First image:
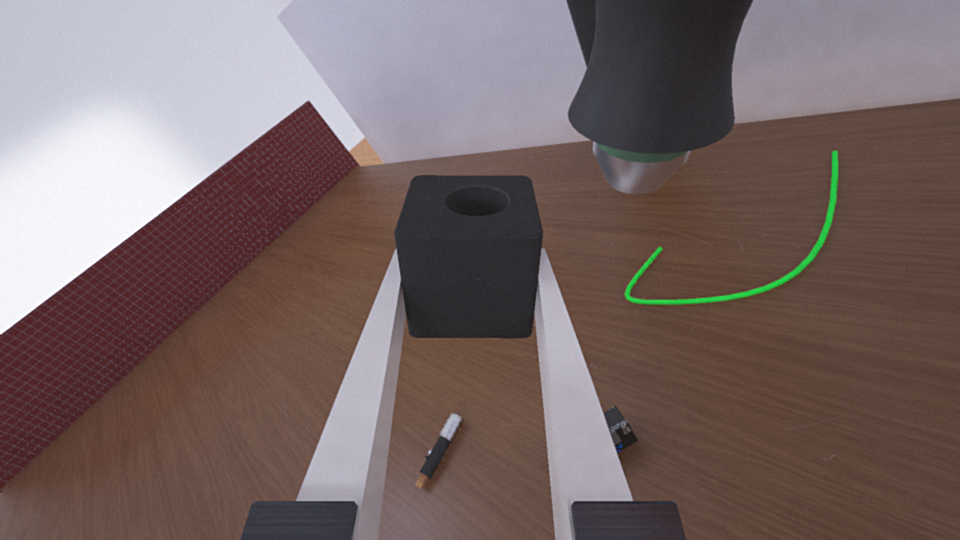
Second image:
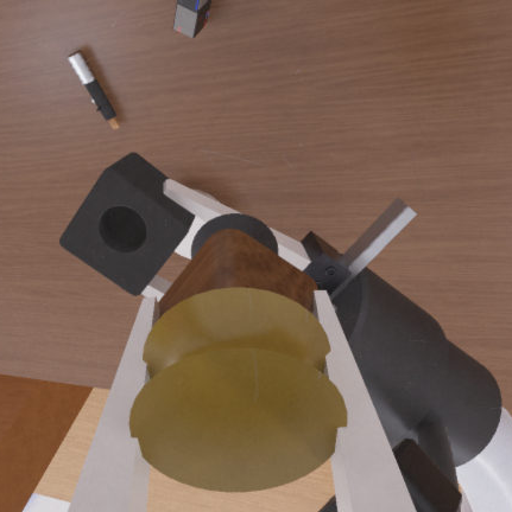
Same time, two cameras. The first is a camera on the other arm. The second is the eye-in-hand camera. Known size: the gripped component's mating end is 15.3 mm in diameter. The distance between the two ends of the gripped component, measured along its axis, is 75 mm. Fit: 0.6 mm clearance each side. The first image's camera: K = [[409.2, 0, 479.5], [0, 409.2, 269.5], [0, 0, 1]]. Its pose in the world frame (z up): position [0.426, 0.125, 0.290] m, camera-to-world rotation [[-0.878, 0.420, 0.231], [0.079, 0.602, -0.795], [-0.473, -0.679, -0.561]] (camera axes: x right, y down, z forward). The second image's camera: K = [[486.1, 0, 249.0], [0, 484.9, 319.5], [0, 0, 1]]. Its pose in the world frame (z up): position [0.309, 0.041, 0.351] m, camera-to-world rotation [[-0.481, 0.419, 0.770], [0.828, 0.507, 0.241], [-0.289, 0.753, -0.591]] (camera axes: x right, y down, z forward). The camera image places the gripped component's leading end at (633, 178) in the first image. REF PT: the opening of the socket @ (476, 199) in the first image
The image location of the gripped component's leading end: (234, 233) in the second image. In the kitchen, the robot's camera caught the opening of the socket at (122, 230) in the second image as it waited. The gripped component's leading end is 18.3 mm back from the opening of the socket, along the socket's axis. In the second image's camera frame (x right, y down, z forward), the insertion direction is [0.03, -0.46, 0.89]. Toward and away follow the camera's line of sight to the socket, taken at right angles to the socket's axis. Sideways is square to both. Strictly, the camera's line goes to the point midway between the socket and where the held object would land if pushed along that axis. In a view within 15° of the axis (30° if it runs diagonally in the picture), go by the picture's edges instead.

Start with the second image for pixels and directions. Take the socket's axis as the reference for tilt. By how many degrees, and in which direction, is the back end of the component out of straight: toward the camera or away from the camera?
7°, away from the camera

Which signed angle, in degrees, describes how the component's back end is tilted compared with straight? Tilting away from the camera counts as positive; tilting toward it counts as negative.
+7°

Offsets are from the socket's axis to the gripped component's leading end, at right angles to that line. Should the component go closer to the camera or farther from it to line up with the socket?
Farther

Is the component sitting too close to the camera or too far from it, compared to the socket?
Too close
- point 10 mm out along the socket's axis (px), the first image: (476, 162)
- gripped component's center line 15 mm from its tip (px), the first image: (650, 94)
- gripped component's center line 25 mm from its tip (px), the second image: (235, 278)
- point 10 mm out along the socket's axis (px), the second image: (114, 239)
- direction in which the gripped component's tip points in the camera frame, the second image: [-0.04, -0.61, 0.79]
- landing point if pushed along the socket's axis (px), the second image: (237, 216)
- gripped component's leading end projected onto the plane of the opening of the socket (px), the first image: (613, 261)

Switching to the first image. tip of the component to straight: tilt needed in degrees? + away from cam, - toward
-10°

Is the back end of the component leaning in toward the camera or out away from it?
toward
